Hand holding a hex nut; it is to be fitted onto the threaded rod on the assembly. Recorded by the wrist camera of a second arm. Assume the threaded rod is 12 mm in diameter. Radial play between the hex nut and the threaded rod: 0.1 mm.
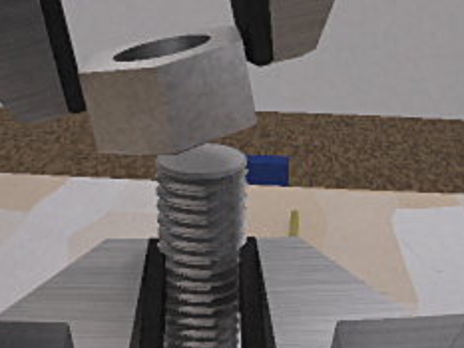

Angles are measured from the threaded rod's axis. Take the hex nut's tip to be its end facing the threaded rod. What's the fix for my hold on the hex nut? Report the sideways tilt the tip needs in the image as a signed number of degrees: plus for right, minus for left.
-10.2°
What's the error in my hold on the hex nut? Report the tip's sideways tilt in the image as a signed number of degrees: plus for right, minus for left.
10.2°
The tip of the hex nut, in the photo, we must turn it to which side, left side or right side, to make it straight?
left
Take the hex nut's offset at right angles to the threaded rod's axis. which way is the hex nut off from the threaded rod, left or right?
left
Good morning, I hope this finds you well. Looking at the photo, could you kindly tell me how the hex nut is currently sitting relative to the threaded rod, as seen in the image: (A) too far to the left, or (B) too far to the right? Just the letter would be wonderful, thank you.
A
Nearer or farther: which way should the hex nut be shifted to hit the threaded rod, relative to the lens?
Nearer
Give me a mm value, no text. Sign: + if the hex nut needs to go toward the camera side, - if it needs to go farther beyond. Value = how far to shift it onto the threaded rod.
1.8
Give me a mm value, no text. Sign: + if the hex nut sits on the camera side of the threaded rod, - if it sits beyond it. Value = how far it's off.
-1.8
